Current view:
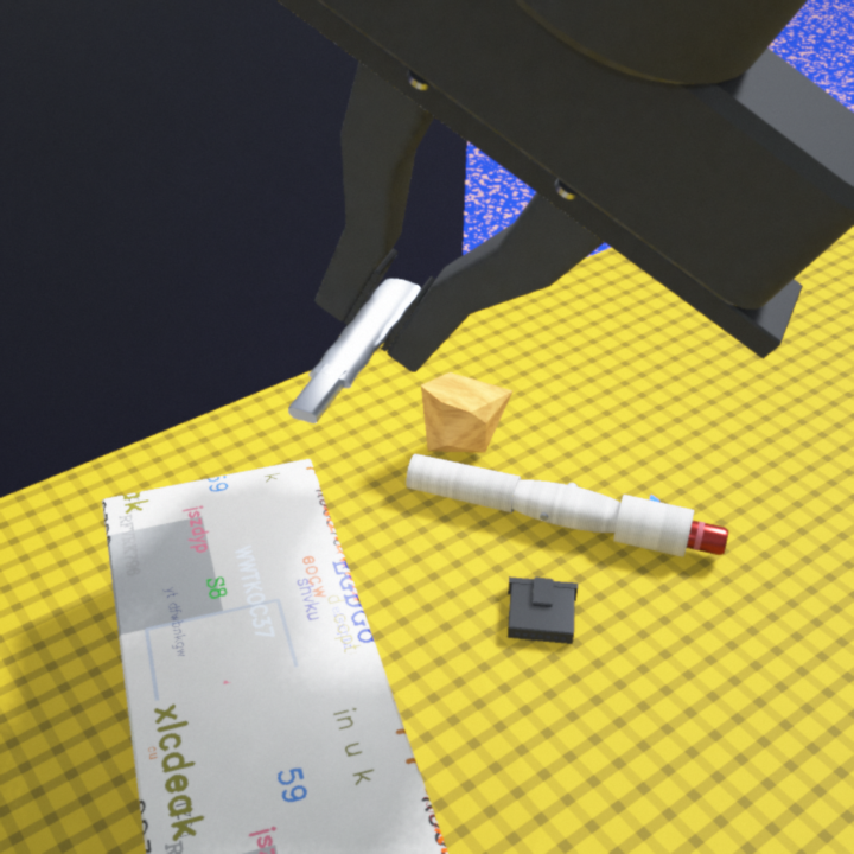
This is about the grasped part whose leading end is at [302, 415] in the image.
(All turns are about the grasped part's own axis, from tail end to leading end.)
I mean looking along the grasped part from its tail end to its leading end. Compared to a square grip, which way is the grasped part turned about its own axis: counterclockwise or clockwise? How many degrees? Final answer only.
Clockwise, 31.7 deg
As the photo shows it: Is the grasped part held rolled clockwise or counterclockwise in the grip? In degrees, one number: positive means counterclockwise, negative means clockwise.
+31.7
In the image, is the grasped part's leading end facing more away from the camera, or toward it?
Toward
